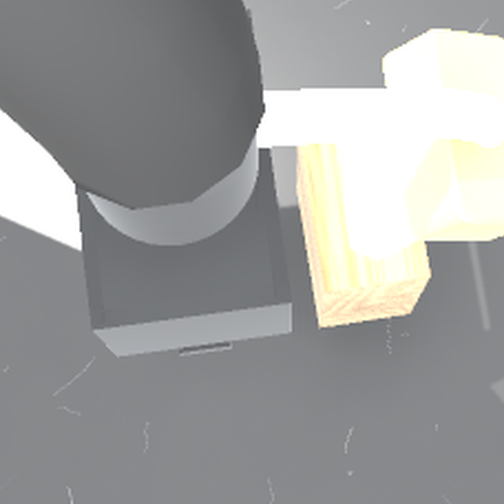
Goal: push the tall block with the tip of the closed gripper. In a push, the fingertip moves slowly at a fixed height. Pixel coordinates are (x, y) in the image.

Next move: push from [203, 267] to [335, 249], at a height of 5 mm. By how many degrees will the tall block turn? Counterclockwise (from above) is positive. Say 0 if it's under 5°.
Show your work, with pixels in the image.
In the image, it goes mostly right.
The center of mass is at [357, 228]. Projected to the push's height, it's at [353, 247].
The push's line passes through the center of mass.
Pushing right, through the center of mass, slides it with almost no turn.
Answer: 0
